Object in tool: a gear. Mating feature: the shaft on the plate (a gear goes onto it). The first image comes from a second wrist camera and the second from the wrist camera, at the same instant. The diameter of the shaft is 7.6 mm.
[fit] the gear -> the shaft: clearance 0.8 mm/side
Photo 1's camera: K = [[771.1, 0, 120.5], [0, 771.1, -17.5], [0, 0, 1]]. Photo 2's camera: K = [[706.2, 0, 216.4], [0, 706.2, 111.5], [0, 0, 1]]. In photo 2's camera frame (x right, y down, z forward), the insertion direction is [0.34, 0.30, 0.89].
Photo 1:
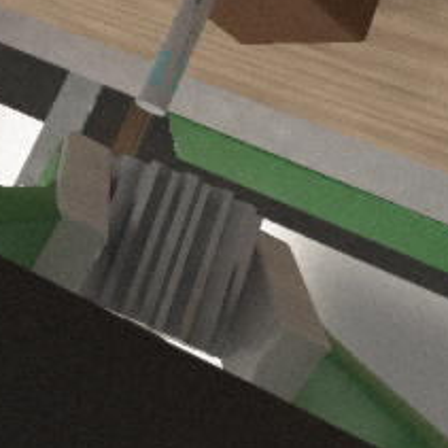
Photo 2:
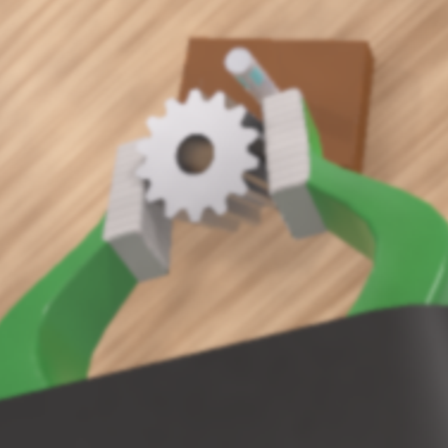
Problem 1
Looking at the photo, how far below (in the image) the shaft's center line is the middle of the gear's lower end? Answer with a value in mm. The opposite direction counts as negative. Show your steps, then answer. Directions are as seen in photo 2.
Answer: Leading end at (232, 173), shaft at (238, 60)
Gap along the axis ≈ 19.5 mm
Pushed straight on, it lands at (256, 189)
Its miss has a component of 130.5 px toward the bottom of the picture
Scale that way ≈ 3.44 px/mm
Offset = 130.5 / 3.44 = 37.9 mm
=> +37.9

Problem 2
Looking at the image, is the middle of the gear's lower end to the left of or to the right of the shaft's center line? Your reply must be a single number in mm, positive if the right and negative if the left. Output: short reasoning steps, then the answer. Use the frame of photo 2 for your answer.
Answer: Leading end at (232, 173), shaft at (238, 60)
Gap along the axis ≈ 19.5 mm
Pushed straight on, it lands at (256, 189)
Its miss has a component of 16.2 px to the right
Scale that way ≈ 3.47 px/mm
Offset = 16.2 / 3.47 = 4.7 mm
=> +4.7

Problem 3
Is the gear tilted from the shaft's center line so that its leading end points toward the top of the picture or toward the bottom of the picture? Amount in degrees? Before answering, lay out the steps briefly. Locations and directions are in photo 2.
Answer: Leading end at (232, 173)
20 mm back along its center line: (200, 156)
If it were straight, that would be at (203, 152)
The difference has a component of 4.4 px toward the bottom of the picture
At about 4.45 px/mm, that's 4.4 / 4.45 = 1.0 mm
Its back end leans asin(1.0 / 20) = 3° that way, so its leading end points toward the top of the picture
=> up, 3°

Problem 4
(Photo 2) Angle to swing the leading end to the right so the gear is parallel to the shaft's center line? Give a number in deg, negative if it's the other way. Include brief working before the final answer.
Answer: Leading end at (232, 173)
20 mm back along its center line: (200, 156)
If it were straight, that would be at (203, 152)
The difference has a component of 2.9 px to the left
At about 4.32 px/mm, that's 2.9 / 4.32 = 0.7 mm
Its back end leans asin(0.7 / 20) = 2° that way, so its leading end points to the right
=> -2
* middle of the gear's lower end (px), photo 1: (183, 189)
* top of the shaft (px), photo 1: (150, 108)
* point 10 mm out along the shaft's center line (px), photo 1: (132, 148)
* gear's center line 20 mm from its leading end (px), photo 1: (142, 305)
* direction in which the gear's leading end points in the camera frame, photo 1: [0.37, -0.84, 0.39]
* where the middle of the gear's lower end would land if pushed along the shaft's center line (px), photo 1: (224, 90)

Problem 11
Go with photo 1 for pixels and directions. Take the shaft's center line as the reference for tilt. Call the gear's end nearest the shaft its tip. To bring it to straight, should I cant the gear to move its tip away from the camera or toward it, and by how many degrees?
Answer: Tip toward the camera, 2°

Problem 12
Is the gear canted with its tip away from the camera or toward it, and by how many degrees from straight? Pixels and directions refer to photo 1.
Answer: Tip away from the camera, 2°
